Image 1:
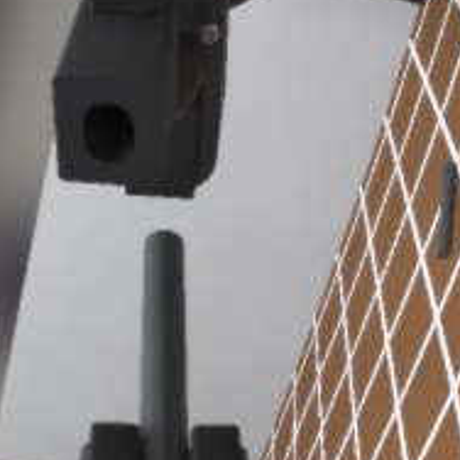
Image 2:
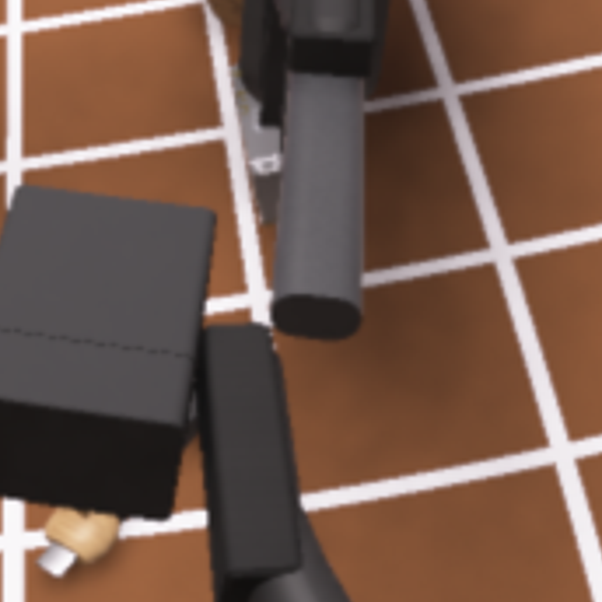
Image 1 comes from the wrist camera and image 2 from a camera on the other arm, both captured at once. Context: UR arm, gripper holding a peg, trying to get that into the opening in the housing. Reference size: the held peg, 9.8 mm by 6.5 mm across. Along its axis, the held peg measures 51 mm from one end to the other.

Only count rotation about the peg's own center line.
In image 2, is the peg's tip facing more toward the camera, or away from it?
Toward

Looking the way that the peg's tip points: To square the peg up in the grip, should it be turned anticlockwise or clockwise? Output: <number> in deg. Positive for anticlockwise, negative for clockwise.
-3.3
